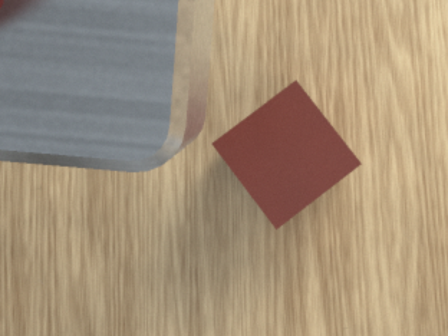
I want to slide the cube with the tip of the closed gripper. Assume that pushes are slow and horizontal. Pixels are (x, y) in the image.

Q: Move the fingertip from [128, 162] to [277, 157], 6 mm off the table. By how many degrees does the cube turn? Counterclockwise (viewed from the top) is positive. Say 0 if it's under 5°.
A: -20
